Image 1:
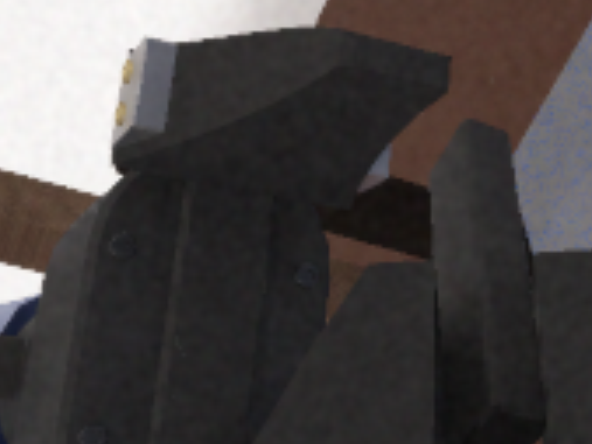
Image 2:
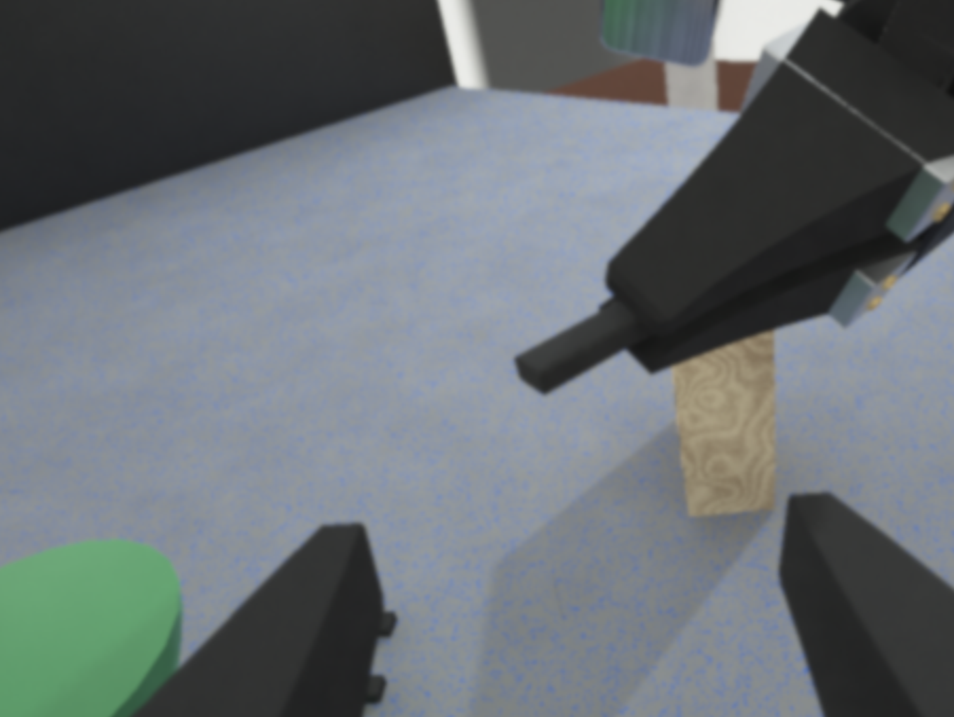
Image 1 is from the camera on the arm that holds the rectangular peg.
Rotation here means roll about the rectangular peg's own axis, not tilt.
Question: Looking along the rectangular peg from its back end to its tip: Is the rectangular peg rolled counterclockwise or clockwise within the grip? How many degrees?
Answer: Clockwise, 29.5°

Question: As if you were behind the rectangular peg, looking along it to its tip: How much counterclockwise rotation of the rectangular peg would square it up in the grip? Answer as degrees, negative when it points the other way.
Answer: +29.5

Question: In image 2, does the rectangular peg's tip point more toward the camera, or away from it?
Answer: Toward

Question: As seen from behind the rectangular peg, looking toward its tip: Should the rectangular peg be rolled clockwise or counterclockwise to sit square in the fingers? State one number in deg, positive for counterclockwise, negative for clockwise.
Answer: +29.5
